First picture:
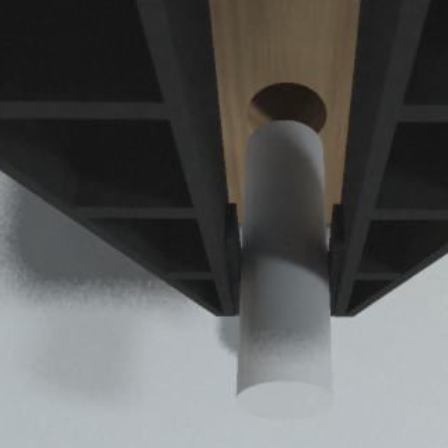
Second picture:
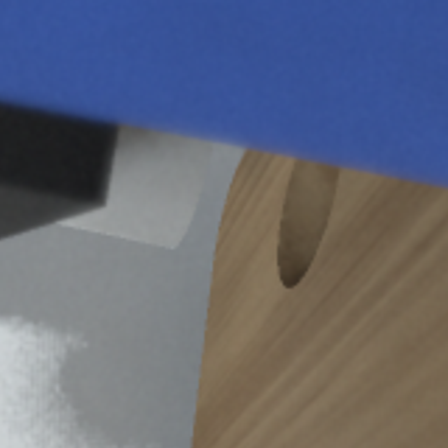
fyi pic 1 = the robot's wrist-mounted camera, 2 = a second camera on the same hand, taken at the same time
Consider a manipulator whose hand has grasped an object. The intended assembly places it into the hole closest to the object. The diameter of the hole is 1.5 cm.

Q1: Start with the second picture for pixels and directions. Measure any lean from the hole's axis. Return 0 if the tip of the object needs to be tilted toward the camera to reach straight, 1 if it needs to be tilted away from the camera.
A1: 0

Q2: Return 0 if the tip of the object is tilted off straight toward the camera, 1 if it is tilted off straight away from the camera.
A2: 1

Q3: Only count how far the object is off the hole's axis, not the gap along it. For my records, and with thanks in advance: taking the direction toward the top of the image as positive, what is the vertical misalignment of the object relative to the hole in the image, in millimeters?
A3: +1 mm

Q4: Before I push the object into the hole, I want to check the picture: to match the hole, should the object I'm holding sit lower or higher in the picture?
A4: lower
